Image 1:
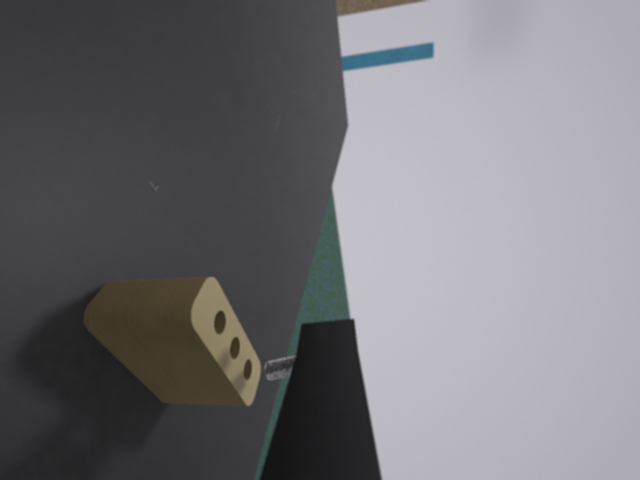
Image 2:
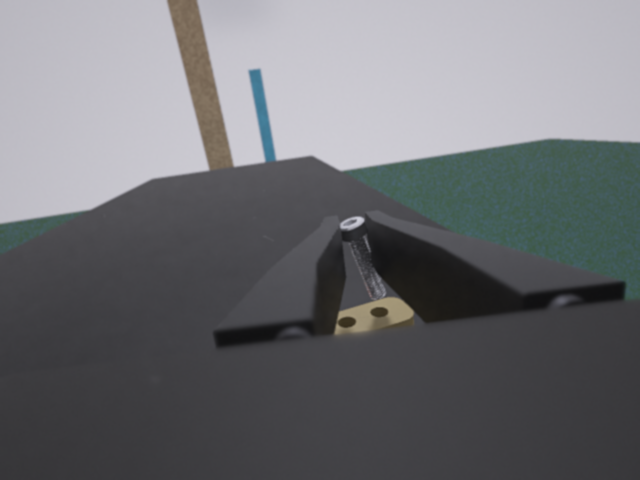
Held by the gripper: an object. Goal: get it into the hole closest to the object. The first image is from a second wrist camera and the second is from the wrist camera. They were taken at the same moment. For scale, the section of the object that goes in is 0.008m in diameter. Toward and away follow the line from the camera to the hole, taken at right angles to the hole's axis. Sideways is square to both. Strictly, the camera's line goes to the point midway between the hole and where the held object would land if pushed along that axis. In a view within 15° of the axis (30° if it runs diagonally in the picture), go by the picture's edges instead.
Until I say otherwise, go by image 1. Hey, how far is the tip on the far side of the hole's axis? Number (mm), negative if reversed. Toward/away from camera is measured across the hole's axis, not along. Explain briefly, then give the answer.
Image 1: tip at (268, 370), hole at (247, 369)
Image 2: tip at (378, 295), hole at (379, 311)
Let g be the gap along the axis, d the offset away from image 1's camera, and s the offset downward in image 1
s ≈ 0.4 mm
In image 1 it looks 9.1 mm out along the axis: 0.92 g + 0.4 d = 9.1
In image 2 it looks 0.0 mm across the axis (right is positive): 0.59 d + 0.81 s = 0.0
Solving: g = 10.1 mm, d = -0.5 mm
So: -0.5
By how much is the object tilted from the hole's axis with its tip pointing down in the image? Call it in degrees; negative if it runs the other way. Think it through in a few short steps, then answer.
Tip at (268, 370)
10 mm back along its center line: (288, 366)
If it were straight, that would be at (290, 371)
The difference has a component of 4.2 px up in the image
At about 2.43 px/mm, that's 4.2 / 2.43 = 1.7 mm
Its back end leans asin(1.7 / 10) = 10° that way, so its tip points down in the image
So: 10
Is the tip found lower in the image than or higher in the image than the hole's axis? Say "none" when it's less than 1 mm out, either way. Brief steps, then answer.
Tip at (268, 370), hole at (247, 369)
Gap along the axis ≈ 10.2 mm
Pushed straight in, it lands at (247, 370)
Its miss has a component of 0.9 px down in the image
Scale that way ≈ 2.37 px/mm
Offset = 0.9 / 2.37 = 0.4 mm
So: none
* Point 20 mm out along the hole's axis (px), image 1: (290, 370)
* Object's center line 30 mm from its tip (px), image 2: (357, 241)
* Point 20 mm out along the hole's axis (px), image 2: (376, 276)
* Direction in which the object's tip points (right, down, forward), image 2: [0.37, 0.86, 0.37]
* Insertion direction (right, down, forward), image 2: [0.12, 0.92, 0.37]
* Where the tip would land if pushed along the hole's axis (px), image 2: (379, 312)
